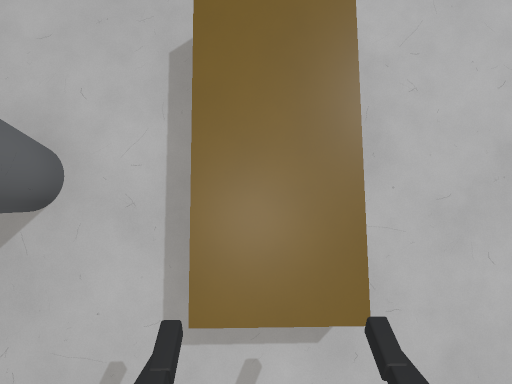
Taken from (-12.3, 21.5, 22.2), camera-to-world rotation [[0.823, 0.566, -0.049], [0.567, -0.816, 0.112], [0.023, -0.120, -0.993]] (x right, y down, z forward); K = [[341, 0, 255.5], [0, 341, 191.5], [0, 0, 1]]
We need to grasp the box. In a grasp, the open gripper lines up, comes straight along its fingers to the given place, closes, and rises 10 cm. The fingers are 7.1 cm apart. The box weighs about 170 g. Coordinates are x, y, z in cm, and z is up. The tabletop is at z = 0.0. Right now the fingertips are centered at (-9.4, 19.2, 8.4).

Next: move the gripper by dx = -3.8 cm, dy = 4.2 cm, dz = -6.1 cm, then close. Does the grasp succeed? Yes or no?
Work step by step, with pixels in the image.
Open fingertips: (192, 197) and (313, 196)
Their height above the table: 2.3 cm
Way in: a finger hits the box at (321, 221).
Answer: No

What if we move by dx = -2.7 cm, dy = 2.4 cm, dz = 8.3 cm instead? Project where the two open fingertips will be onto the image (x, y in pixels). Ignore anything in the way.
(33, 242) and (477, 237)

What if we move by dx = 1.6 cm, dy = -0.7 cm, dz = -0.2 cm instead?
(205, 365) and (387, 362)

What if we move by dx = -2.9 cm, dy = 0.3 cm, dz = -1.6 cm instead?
(140, 272) and (302, 270)

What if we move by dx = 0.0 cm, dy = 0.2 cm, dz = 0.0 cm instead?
(186, 321) and (368, 318)

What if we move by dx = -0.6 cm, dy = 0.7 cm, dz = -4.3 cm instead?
(197, 285) and (334, 283)

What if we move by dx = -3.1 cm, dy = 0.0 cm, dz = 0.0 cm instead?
(118, 281) and (300, 278)

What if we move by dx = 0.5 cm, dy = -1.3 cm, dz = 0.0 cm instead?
(172, 364) and (357, 360)

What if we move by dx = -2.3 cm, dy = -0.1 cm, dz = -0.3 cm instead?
(134, 293) and (312, 290)
